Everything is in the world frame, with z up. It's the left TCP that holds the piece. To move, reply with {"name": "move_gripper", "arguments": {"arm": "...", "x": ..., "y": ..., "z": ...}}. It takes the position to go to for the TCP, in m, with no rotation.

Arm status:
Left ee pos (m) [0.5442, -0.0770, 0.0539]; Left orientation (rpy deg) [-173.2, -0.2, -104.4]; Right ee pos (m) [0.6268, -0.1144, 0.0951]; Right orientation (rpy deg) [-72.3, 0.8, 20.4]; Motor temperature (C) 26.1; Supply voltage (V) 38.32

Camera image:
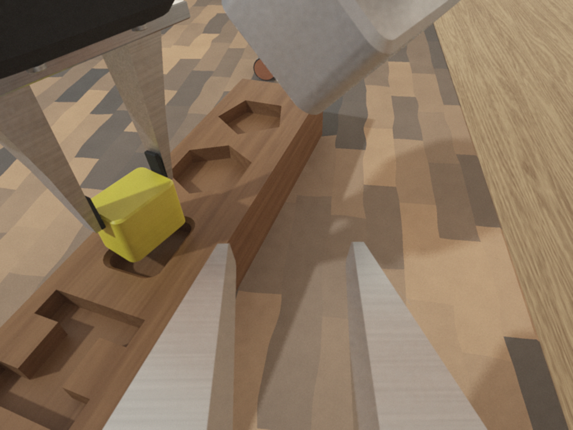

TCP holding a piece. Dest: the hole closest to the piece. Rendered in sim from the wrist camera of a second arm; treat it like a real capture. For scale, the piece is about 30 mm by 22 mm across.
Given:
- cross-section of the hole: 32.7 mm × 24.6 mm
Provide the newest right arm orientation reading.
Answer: [-72.3, 0.8, 20.4]
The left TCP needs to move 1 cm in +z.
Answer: {"name": "move_gripper", "arguments": {"arm": "left", "x": 0.5442, "y": -0.0770, "z": 0.0639}}
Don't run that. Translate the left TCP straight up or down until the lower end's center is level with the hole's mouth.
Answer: {"name": "move_gripper", "arguments": {"arm": "left", "x": 0.5442, "y": -0.0770, "z": 0.0516}}
